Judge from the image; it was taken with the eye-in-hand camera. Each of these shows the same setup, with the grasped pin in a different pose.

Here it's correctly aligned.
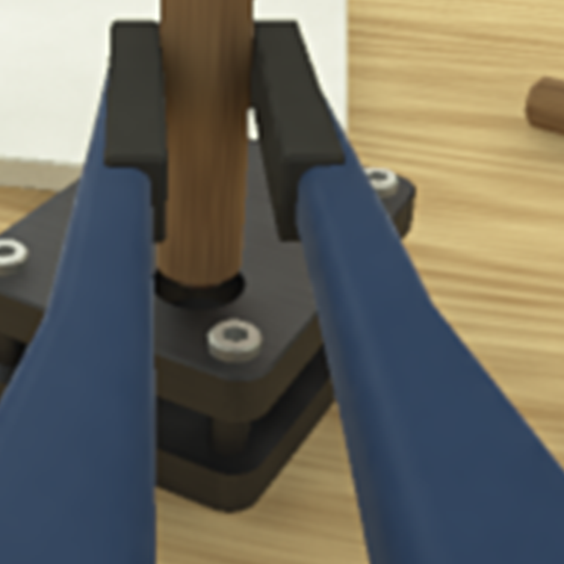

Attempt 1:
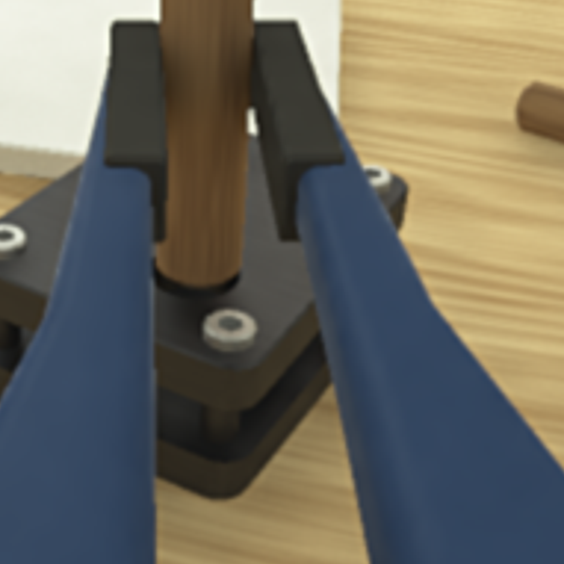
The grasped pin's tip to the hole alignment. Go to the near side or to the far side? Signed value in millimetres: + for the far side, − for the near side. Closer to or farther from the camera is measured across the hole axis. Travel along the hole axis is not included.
2.4
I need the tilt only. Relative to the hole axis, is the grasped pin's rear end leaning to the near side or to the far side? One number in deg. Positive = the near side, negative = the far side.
0
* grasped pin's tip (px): (198, 271)

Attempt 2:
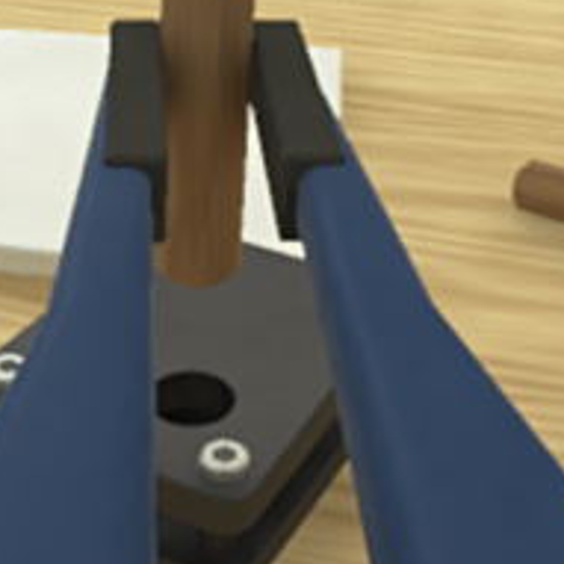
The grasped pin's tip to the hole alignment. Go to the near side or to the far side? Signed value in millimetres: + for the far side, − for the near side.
-0.1
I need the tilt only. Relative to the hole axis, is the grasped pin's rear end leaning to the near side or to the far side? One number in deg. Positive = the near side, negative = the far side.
0
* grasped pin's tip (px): (197, 271)
